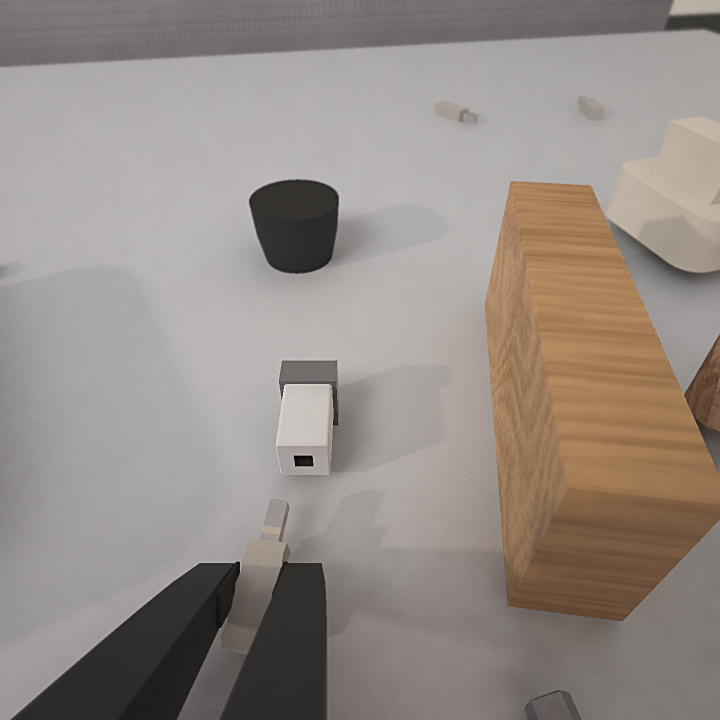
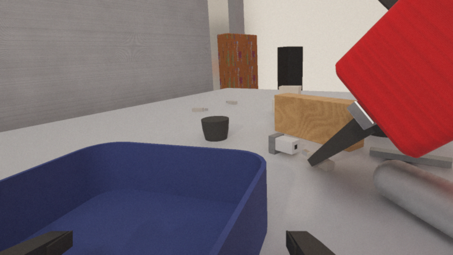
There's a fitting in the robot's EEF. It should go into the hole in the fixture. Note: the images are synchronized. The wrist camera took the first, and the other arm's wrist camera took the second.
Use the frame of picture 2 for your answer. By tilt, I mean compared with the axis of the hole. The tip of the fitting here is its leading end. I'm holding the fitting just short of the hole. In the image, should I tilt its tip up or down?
Down
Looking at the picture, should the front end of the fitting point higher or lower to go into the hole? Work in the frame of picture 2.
lower
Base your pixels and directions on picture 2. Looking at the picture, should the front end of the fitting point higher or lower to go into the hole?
lower
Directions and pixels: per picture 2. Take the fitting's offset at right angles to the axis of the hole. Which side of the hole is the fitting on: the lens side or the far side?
the lens side
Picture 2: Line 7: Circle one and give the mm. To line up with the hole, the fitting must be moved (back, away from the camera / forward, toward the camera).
Back, away from the camera, 4 mm
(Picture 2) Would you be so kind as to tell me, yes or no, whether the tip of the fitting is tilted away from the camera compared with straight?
Yes
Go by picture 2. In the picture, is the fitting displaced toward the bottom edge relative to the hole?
Yes
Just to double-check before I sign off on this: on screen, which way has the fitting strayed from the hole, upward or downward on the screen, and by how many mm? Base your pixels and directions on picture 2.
Downward, 2 mm
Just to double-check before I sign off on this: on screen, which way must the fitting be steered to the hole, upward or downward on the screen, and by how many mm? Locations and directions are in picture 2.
Upward, 2 mm
